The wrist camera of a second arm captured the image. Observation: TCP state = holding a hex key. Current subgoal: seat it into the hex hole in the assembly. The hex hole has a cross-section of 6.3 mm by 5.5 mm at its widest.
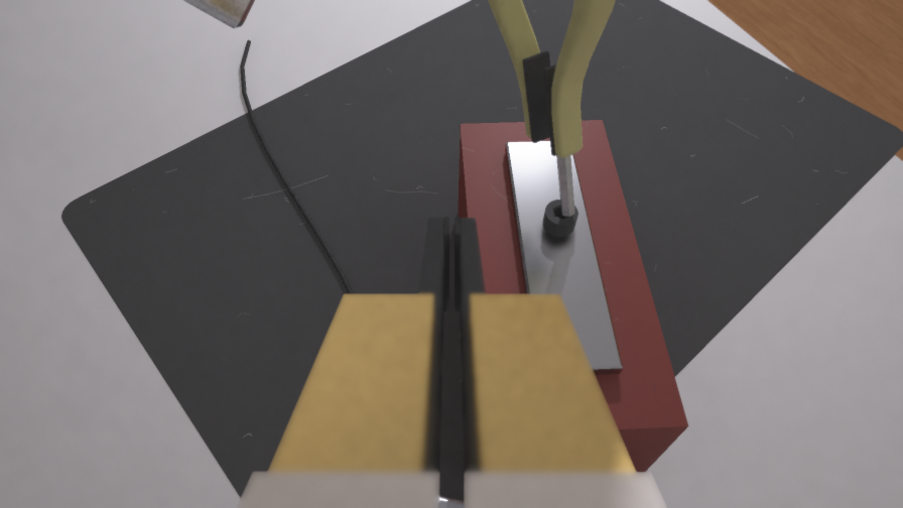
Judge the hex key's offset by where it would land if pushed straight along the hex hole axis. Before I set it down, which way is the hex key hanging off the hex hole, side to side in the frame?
Right
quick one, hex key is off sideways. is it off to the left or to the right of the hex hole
to the right
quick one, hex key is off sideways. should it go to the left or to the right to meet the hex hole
to the left
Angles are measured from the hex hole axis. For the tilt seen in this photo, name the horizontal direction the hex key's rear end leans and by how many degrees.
Left, 15°
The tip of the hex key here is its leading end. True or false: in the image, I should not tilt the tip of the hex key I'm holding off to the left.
False
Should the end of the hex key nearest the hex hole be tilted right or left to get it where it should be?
left
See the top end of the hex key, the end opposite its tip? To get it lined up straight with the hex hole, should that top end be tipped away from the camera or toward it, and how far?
Toward the camera, 13 degrees.
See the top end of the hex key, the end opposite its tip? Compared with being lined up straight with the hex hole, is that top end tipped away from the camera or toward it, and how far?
Away from the camera, 13 degrees.
